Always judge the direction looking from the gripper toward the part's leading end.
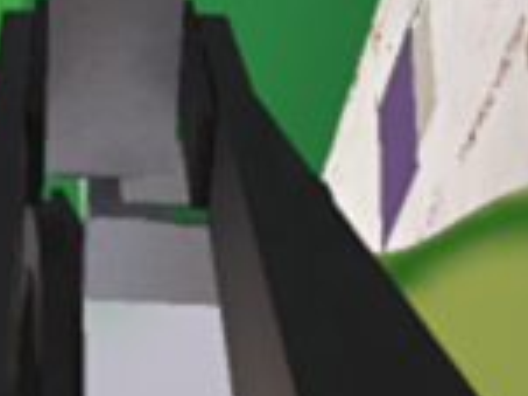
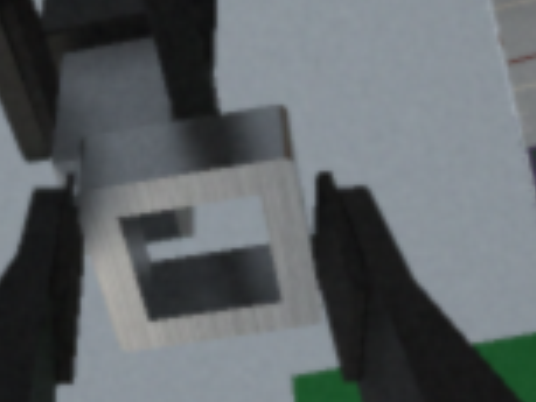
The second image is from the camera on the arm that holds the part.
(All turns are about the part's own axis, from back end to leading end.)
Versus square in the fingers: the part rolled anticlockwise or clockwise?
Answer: Anticlockwise
